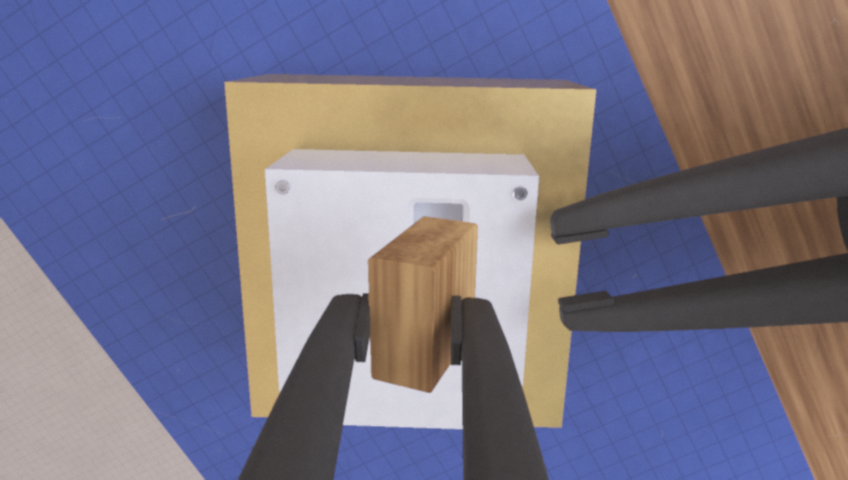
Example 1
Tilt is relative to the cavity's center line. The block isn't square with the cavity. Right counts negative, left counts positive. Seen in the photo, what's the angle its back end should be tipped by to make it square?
-20°
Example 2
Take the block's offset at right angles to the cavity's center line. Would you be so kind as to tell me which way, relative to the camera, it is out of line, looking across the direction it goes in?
Toward the camera
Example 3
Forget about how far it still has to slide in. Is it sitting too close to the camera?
Yes
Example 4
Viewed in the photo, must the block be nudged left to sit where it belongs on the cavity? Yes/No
Yes
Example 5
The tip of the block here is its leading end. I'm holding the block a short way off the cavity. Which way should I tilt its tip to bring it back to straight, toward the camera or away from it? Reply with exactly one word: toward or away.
away
